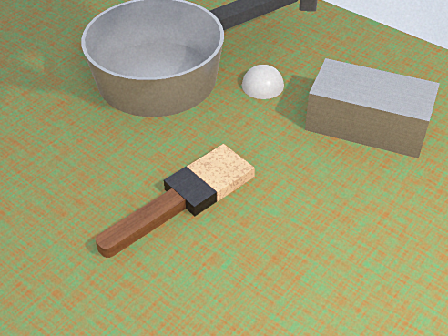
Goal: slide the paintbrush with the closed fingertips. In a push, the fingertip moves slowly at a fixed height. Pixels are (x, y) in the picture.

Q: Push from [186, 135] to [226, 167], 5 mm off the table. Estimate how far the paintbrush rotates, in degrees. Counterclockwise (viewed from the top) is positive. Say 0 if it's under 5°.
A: -18
